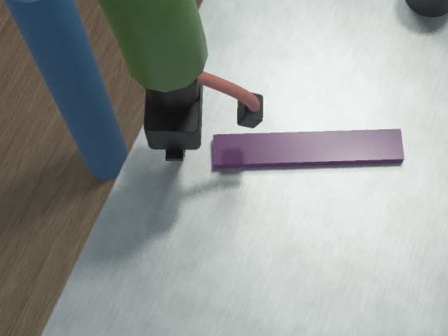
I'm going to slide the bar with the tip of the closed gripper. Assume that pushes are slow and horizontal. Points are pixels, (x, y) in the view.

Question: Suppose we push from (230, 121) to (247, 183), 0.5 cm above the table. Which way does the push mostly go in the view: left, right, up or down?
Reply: down

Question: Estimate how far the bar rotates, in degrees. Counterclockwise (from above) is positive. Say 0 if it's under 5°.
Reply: 28
